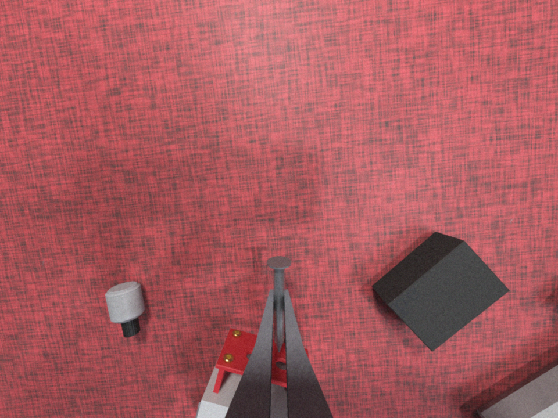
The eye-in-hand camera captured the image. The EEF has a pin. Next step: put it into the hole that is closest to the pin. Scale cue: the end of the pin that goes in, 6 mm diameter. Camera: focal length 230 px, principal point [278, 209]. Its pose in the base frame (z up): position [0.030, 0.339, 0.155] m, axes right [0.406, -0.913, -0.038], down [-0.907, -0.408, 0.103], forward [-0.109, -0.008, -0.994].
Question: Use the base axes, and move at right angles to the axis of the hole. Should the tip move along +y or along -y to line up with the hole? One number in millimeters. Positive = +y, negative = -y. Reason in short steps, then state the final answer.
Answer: Move right ≈ 3.6 mm, along [0.16, -0.97, 0.17]
Move farther from the camera ≈ 1.0 mm, along [0.03, -0.17, -0.98]
y: 3.6 × -0.97 + 1.0 × -0.17 = -3.7 mm
Final answer: -3.7

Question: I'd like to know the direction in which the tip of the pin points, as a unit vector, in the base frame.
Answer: [-0.91, -0.40, -0.15]

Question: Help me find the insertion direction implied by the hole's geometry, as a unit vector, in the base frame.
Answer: [-0.99, -0.16, 0.00]

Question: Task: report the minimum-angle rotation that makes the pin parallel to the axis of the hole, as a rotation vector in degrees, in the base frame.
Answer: [-1, 9, -14]

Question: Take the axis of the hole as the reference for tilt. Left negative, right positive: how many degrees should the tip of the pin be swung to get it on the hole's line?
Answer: -13°

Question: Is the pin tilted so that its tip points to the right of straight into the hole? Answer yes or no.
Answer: yes

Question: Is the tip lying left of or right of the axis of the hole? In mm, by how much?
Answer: left, 3.6 mm

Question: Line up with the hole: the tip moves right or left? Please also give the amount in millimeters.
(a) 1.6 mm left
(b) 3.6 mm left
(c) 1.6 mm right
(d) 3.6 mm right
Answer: d

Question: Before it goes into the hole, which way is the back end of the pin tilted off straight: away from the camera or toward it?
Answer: The back end is tilted 11° toward the camera.
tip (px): [278, 351]
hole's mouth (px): [282, 363]
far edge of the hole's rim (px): [283, 359]
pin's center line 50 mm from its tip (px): [278, 276]
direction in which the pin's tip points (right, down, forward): [0.00, 0.97, 0.25]
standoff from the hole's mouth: 7.1 mm
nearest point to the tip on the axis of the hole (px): [285, 353]
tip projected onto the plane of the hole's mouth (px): [275, 362]
